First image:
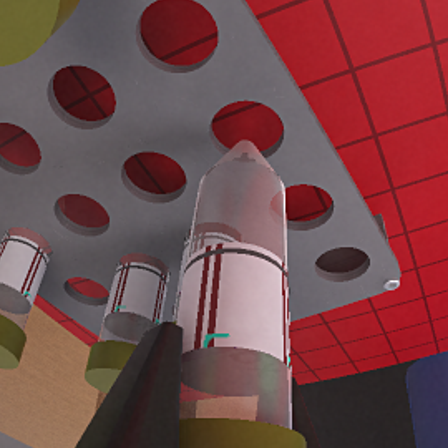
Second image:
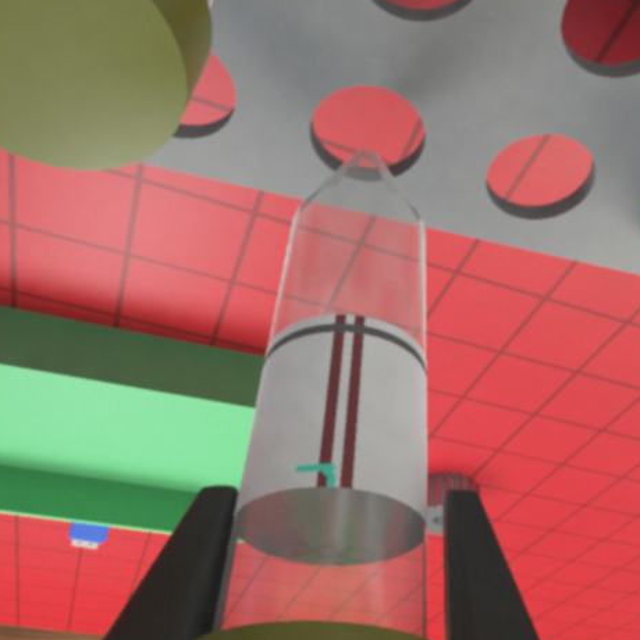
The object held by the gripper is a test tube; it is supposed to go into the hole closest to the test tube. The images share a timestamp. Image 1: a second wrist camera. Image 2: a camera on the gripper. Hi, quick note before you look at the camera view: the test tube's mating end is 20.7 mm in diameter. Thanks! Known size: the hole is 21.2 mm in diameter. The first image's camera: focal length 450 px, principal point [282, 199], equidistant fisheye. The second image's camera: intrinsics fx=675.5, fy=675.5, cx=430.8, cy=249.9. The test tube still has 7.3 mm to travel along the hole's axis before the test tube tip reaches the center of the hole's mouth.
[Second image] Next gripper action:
It's lined up and straight, so slide it straight in.
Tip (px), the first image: [245, 147]
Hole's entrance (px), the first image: [246, 132]
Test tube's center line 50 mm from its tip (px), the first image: [234, 305]
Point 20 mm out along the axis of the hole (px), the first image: [243, 178]
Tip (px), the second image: [365, 160]
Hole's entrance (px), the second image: [367, 136]
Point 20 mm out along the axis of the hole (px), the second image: [359, 209]
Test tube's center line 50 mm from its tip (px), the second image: [342, 411]
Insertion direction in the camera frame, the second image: [0.00, -0.71, 0.71]
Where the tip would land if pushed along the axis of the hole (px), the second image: [368, 136]
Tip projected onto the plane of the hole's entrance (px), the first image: [246, 132]

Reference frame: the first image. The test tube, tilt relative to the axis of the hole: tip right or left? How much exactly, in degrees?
0°
